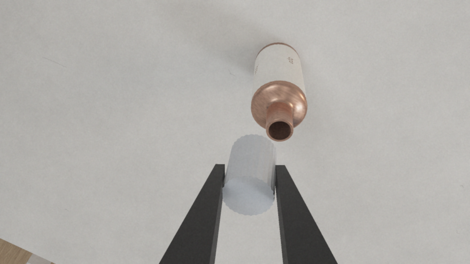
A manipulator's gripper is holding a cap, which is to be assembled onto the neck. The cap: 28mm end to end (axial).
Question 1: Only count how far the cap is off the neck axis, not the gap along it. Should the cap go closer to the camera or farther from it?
Farther

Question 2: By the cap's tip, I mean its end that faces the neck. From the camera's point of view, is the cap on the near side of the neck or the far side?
The near side.

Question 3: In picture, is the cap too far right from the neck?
No

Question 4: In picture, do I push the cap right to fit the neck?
Yes

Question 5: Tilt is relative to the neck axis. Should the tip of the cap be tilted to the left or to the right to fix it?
The tip should be tilted to the left.
